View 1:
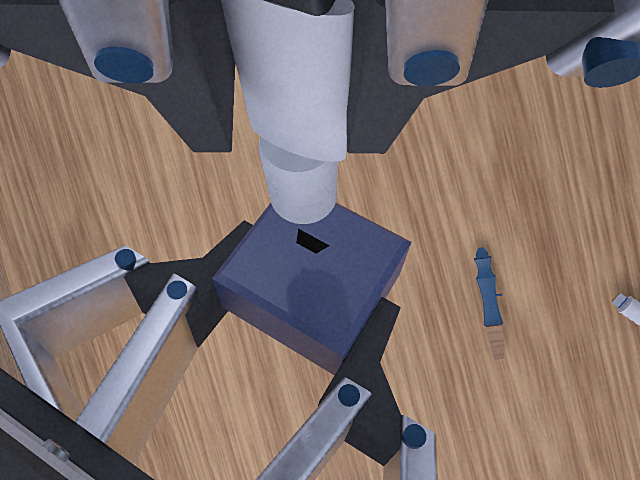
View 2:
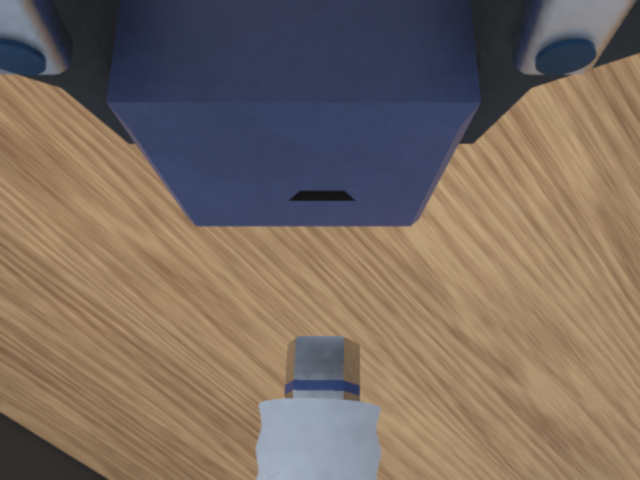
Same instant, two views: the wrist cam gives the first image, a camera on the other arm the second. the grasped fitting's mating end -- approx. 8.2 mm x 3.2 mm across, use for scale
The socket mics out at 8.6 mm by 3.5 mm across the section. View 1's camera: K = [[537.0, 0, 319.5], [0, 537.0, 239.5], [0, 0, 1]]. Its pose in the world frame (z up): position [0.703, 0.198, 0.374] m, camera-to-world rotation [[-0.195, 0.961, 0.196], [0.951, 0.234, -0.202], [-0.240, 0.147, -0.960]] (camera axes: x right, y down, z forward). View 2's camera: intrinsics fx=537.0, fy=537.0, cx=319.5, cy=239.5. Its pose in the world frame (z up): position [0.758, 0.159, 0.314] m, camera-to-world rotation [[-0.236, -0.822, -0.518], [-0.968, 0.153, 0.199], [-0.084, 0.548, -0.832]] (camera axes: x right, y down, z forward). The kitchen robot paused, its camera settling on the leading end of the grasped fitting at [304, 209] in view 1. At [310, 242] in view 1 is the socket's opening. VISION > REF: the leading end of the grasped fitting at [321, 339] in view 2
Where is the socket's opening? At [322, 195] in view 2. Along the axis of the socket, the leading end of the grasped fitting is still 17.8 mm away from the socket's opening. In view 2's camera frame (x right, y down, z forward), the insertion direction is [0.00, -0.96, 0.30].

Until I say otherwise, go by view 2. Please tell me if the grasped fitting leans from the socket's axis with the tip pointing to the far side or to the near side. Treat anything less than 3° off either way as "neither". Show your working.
If it were straight, the grasped fitting would be seen about 83° from end-on
It's seen about 76° from end-on
Its back end leans 83 - 76 = 7° to the near side, so its tip points to the far side
Final answer: far side
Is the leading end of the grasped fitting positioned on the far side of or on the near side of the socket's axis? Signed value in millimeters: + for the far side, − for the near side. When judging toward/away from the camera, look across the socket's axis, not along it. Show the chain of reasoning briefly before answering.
View 2: tip at [321, 339], socket at [322, 195]
View 1: tip at [304, 209], socket at [310, 242]
Let g be the gap along the axis, d the offset away from view 2's camera, and s the offset to the right in view 2
s ≈ -0.1 mm
In view 2 it looks 15.7 mm out along the axis: 0.93 g + 0.37 d = 15.7
In view 1 it looks 6.7 mm out along the axis: 0.47 g + 0.76 d + 0.46 s = 6.7
Solving: g = 17.7 mm, d = -2.1 mm
Final answer: -2.1
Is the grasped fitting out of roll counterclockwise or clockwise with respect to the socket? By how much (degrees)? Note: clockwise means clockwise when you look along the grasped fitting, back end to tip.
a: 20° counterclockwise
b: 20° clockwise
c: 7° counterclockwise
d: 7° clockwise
c
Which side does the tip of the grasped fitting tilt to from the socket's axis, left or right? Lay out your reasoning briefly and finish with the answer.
Tip at [321, 339]
10 mm back along its center line: [318, 436]
If it were straight, that would be at [321, 436]
The difference has a component of 3.1 px left
At about 9.71 px/mm, that's 3.1 / 9.71 = 0.3 mm
Its back end leans asin(0.3 / 10) = 2° that way, so its tip points right
Final answer: right
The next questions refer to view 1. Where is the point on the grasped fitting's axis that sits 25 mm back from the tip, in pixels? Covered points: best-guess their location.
[298, 142]
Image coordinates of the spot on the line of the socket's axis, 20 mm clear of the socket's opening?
[310, 195]
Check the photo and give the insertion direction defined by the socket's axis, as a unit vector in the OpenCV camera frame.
[-0.02, 0.47, 0.88]
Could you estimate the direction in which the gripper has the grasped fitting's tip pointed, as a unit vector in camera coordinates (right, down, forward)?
[0.02, 0.36, 0.93]
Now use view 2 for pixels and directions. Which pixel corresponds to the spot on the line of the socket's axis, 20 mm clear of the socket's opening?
[322, 361]
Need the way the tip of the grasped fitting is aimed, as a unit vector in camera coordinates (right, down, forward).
[0.03, -0.91, 0.41]
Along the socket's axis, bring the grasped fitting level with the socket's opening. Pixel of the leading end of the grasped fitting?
[321, 188]
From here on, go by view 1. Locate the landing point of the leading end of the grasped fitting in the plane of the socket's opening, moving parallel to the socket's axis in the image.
[305, 250]
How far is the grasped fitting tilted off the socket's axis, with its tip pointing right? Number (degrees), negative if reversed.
2
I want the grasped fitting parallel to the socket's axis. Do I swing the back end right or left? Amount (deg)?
2° right
